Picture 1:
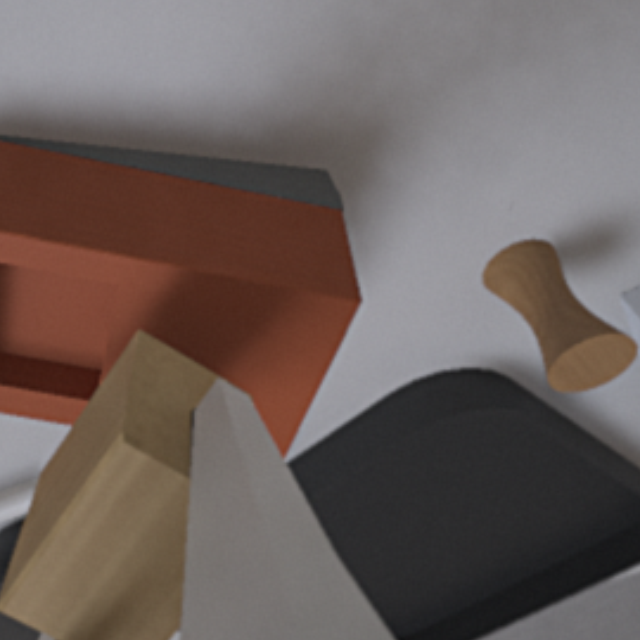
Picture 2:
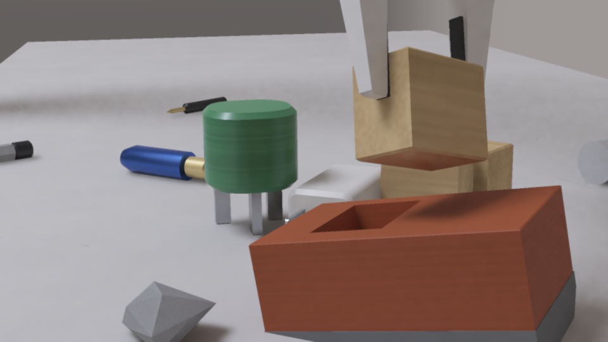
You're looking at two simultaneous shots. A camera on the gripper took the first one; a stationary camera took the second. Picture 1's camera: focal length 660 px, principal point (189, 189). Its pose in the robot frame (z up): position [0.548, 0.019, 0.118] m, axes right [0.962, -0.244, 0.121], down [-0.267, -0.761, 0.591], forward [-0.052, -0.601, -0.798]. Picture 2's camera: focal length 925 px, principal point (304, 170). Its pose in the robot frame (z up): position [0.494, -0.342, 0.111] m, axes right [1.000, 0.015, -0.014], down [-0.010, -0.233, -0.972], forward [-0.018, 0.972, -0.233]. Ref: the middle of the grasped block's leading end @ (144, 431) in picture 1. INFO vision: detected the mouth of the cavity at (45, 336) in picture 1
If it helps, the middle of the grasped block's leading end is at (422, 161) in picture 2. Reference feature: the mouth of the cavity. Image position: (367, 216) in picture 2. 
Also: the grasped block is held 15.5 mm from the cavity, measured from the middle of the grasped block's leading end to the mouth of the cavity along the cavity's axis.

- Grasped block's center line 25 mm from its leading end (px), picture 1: (132, 542)
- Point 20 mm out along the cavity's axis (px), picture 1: (16, 428)
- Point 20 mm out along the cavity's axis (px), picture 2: (356, 152)
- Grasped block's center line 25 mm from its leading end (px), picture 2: (418, 78)
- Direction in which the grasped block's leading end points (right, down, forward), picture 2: [0.02, 0.99, -0.17]
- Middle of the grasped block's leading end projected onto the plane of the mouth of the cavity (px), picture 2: (430, 212)
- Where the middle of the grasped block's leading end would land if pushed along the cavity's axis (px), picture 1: (153, 361)
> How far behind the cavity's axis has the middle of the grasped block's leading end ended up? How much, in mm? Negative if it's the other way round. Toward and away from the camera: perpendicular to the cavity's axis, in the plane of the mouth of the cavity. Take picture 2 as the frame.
-9.6
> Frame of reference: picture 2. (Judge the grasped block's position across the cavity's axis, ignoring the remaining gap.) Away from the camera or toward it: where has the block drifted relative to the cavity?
Toward it
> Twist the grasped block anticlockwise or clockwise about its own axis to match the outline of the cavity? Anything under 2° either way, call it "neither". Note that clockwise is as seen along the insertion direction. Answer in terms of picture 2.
Anticlockwise
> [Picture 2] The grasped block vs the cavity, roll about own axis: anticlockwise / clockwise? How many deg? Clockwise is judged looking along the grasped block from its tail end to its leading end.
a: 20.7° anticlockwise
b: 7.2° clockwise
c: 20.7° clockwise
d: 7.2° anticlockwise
c
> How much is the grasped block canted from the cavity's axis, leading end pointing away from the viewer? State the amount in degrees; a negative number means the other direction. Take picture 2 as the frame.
-19.1
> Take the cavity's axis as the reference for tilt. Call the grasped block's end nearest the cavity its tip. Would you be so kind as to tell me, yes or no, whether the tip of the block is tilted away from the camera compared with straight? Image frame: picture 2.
No
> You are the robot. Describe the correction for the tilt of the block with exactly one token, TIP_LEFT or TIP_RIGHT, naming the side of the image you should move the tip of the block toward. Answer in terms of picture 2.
TIP_RIGHT
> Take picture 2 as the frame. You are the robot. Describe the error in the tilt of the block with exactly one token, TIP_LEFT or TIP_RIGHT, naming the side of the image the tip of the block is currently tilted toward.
TIP_LEFT
